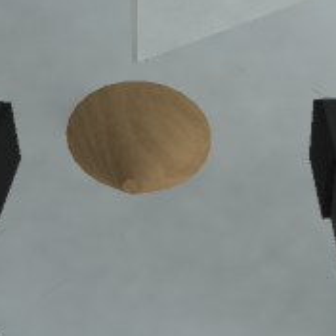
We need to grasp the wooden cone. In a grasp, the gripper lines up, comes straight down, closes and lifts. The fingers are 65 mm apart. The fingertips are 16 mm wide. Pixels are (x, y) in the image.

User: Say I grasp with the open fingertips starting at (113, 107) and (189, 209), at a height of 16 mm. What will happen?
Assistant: It slips out of the fingers as they lift.
